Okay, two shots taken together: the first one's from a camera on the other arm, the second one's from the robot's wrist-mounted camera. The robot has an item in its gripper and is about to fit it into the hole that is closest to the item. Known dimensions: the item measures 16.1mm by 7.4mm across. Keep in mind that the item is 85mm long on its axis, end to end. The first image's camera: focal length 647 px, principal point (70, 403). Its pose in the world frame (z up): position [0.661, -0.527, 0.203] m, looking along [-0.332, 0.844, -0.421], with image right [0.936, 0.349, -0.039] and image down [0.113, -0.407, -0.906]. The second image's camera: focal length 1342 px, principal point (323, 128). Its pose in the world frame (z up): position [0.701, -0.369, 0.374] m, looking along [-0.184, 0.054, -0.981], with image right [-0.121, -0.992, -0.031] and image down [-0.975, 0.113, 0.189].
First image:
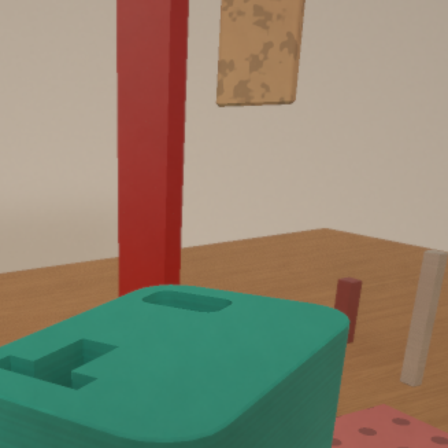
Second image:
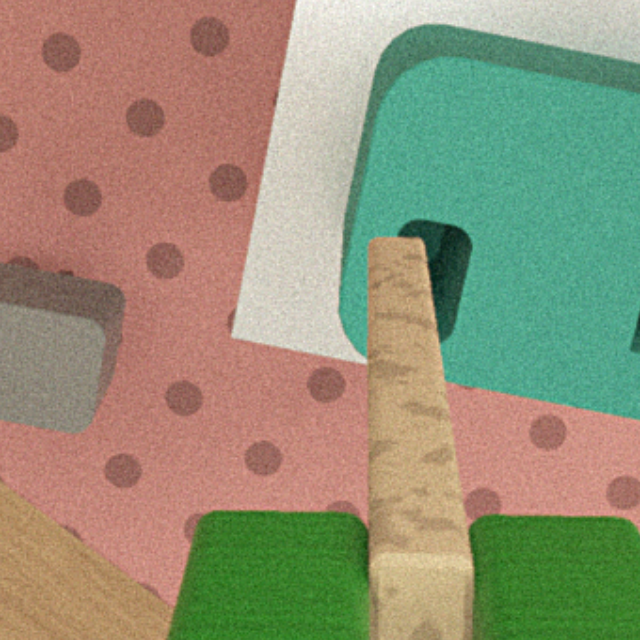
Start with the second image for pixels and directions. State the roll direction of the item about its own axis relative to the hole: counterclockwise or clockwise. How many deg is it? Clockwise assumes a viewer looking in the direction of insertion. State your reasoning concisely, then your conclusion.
Across its tip, its midline runs from (372, 293) to (418, 294)
Matched to the hole, that would run from (373, 289) to (417, 298)
So it's rolled about 11° counterclockwise
=> 11° counterclockwise

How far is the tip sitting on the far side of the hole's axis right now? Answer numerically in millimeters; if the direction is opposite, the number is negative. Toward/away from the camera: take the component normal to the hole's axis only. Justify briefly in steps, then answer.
The second image: tip at (395, 294), hole at (425, 282)
The first image: tip at (255, 105), hole at (186, 300)
Let g be the gap along the axis, d the offset away from the second image's camera, and s the offset to the right in the second image
s ≈ -4.7 mm
In the second image it looks 1.0 mm out along the axis: 0.3 g + 0.95 d + 0.03 s = 1.0
In the first image it looks 42.4 mm out along the axis: 0.96 g + 0.05 d - 0.27 s = 42.4
Solving: g = 43.5 mm, d = -12.5 mm
=> -12.5
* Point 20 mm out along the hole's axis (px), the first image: (189, 218)
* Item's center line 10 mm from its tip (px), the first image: (259, 53)
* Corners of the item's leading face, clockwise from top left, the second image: (373, 240), (419, 241), (417, 346), (372, 346)
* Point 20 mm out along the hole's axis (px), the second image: (431, 322)
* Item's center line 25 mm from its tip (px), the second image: (400, 361)
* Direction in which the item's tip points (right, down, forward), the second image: [0.03, -0.19, 0.98]
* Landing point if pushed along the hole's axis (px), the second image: (390, 212)
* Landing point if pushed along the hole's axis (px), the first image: (241, 298)
